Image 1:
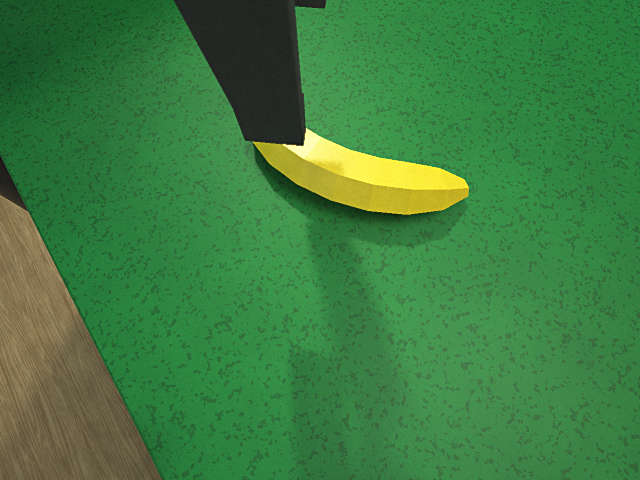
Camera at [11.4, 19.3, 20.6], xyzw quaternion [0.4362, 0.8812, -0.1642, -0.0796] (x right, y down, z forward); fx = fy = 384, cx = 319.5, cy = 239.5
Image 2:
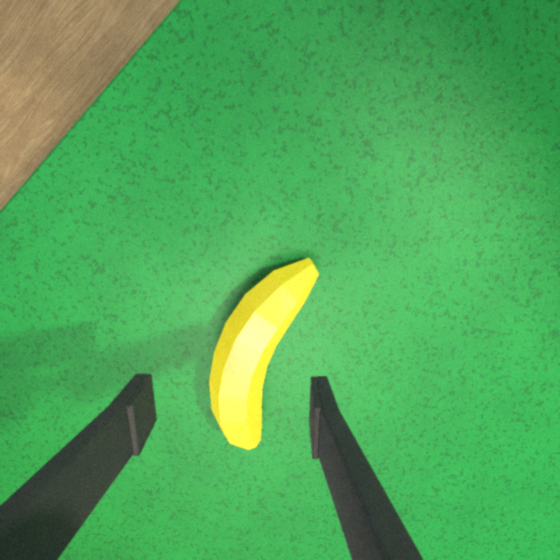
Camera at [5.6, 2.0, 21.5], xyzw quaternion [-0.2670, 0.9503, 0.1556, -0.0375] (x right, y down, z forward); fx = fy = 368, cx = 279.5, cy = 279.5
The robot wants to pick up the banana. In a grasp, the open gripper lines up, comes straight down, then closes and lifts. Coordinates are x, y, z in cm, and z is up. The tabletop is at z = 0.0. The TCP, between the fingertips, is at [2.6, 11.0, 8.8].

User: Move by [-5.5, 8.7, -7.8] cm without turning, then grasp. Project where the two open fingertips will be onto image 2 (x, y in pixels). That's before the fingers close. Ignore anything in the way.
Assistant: [210, 453] and [301, 455]

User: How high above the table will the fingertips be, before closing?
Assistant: 1.0 cm

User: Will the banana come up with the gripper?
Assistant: No.

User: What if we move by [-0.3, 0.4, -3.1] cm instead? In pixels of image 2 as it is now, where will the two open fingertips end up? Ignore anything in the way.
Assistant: [177, 366] and [305, 367]

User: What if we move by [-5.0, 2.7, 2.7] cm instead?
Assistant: [221, 550] and [387, 553]

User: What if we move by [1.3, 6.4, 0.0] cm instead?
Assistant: [66, 487] and [206, 489]

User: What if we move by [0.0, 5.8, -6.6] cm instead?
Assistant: [150, 399] and [251, 400]

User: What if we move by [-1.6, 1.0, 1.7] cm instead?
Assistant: [166, 462] and [333, 464]

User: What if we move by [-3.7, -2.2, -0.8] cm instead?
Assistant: [261, 386] and [409, 388]

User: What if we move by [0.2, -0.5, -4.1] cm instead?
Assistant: [181, 338] and [305, 340]
